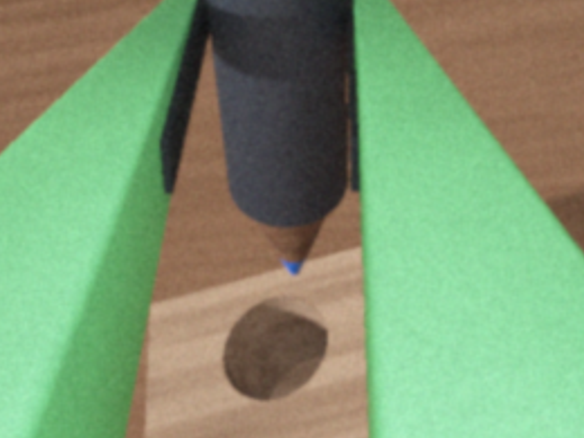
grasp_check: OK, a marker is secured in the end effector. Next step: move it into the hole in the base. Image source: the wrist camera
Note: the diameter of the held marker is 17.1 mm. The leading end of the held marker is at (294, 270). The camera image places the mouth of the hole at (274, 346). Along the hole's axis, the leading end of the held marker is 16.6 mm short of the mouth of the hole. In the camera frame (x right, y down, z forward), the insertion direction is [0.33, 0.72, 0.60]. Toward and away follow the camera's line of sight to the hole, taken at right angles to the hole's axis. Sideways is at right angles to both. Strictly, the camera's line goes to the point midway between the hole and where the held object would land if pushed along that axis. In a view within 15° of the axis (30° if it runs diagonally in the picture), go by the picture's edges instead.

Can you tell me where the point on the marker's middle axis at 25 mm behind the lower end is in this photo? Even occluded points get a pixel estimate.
(287, 164)
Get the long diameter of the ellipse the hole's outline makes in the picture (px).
116
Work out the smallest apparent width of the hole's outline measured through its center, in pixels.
93
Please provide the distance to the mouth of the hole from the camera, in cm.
19.2 cm
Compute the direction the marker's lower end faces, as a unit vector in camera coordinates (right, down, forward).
[0.04, 0.78, 0.63]
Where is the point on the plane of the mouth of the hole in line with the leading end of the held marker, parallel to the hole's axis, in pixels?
(328, 326)
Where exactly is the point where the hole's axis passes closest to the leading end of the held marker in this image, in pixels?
(237, 291)
